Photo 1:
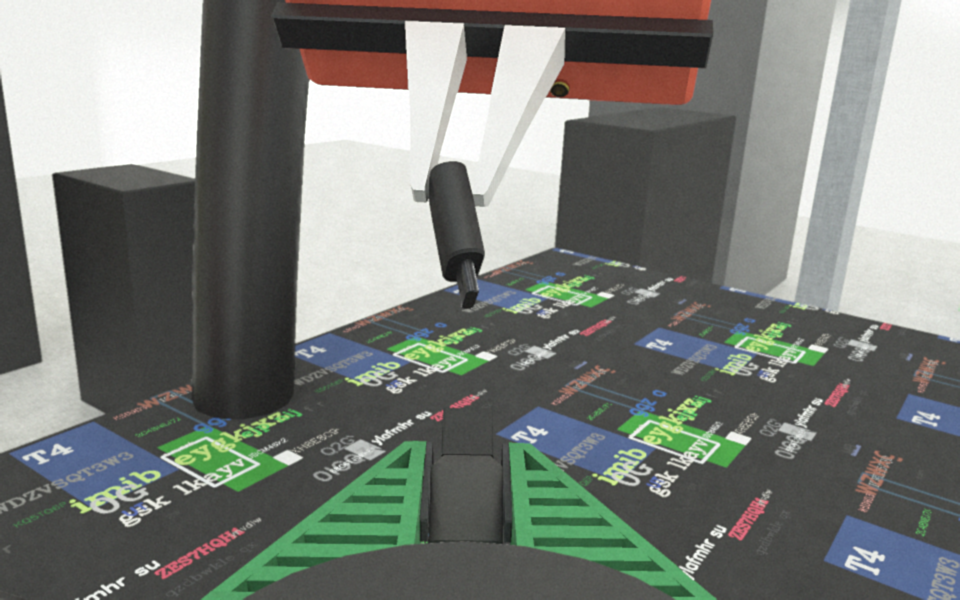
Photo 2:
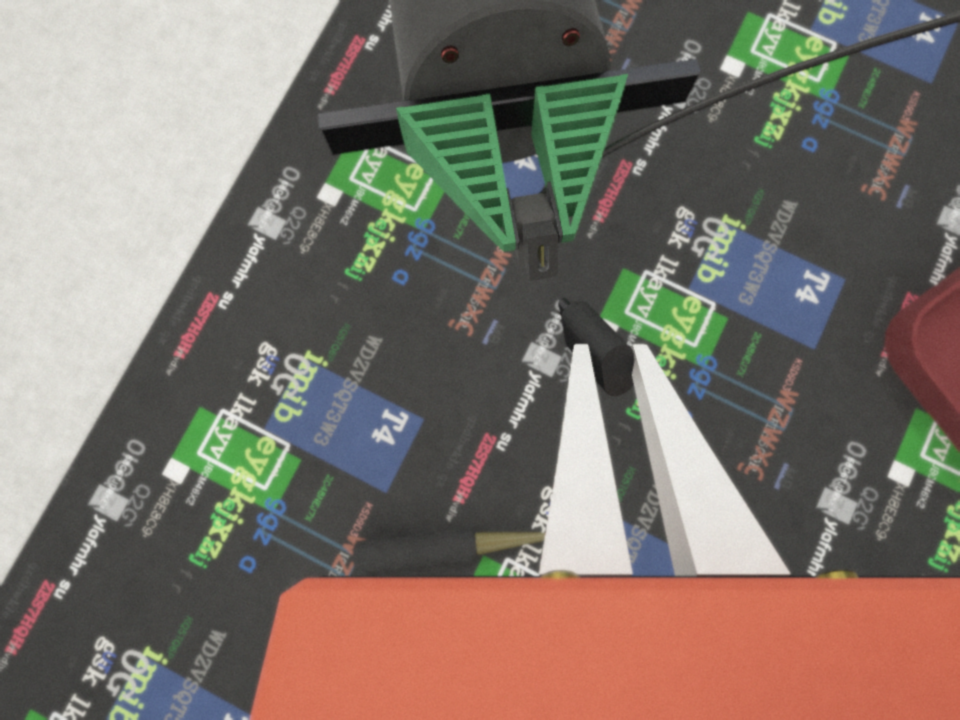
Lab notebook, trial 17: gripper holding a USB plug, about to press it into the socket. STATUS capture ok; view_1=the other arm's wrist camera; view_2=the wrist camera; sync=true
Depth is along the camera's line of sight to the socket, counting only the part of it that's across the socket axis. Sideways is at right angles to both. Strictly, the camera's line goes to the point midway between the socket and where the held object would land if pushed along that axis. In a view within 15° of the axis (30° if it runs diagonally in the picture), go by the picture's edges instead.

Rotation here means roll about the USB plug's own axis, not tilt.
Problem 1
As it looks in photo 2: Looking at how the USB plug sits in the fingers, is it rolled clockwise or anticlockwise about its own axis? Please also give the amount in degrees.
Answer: 14° anticlockwise

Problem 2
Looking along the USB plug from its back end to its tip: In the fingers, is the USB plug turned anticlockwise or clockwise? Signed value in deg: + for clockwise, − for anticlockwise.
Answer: -14

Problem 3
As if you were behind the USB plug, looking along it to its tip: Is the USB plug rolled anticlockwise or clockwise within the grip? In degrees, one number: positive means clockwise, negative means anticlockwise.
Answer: -14

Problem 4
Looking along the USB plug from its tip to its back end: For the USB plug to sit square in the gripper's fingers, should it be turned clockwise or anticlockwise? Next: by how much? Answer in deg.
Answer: 14° anticlockwise
